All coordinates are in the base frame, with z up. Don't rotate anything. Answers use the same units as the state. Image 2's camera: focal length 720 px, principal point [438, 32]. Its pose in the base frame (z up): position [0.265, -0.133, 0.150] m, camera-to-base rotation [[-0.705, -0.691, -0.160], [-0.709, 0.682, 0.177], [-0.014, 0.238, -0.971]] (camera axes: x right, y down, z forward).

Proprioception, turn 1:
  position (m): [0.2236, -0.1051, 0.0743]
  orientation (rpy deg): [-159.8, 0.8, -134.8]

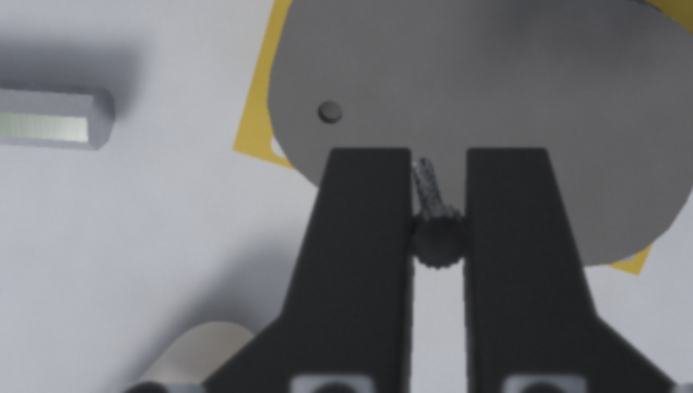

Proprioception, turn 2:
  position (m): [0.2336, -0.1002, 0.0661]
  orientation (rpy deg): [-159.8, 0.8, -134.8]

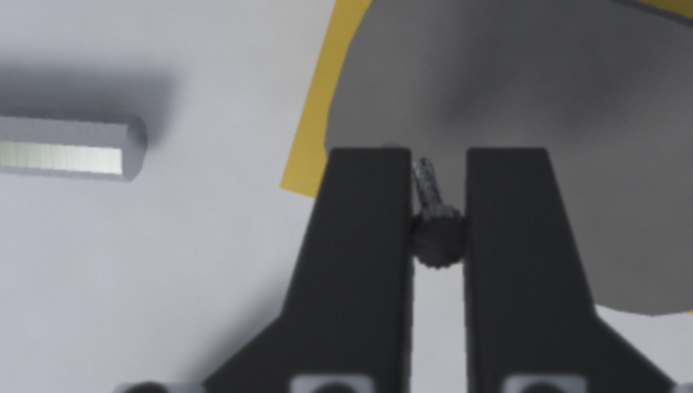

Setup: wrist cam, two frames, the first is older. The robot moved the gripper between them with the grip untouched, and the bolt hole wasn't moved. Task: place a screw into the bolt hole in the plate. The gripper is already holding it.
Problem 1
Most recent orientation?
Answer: [-159.8, 0.8, -134.8]
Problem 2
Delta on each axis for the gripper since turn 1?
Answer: [0.0100, 0.0049, -0.0082]
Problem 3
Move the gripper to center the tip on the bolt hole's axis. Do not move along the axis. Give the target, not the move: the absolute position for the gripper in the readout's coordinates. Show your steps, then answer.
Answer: Now at [0.2336, -0.1002, 0.0661]
Move by [0.0033, 0.0036, 0.0000]
x: 0.2336 + 0.0033 = 0.2369
y: -0.1002 + 0.0036 = -0.0966
z: 0.0661 + 0.0000 = 0.0661
Answer: [0.2369, -0.0966, 0.0661]
